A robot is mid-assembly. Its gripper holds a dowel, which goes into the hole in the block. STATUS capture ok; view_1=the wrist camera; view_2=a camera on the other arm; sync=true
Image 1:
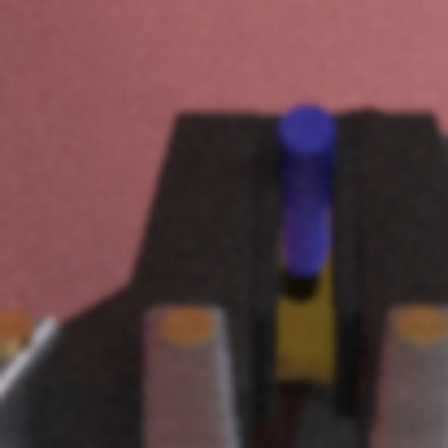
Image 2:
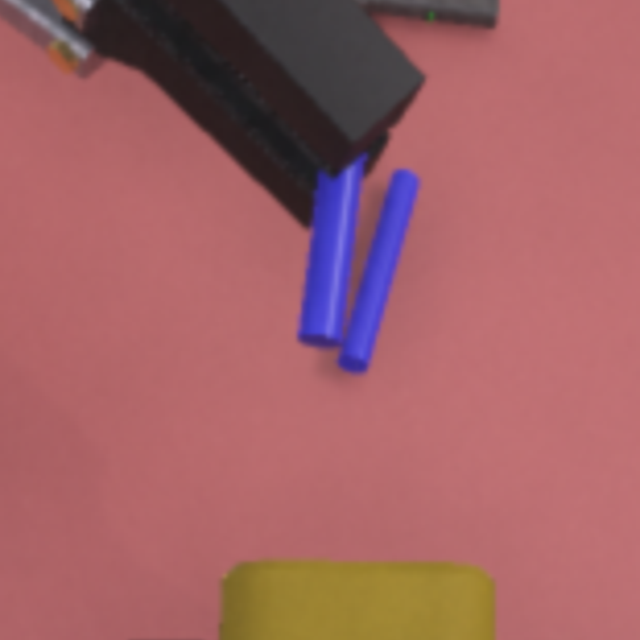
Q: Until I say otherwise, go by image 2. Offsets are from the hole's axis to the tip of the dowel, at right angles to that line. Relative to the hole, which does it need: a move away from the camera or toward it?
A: away
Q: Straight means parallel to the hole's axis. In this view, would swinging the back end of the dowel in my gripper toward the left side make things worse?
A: No
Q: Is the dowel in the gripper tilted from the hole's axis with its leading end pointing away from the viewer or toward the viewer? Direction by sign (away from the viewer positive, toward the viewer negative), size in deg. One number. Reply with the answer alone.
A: -1.2
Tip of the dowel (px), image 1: (305, 253)
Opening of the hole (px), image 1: (299, 281)
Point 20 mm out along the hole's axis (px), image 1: (300, 251)
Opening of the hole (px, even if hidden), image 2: (331, 588)
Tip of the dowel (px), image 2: (319, 341)
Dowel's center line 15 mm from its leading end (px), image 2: (334, 224)
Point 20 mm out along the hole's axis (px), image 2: (334, 421)
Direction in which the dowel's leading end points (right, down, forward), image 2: [-0.11, 0.97, -0.22]
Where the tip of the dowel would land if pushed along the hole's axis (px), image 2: (314, 587)
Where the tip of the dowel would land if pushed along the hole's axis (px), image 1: (303, 297)
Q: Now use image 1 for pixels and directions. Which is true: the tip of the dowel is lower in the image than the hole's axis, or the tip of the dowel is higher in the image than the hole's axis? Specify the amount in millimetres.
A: 2.1 mm lower
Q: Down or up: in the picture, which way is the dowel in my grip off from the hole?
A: down
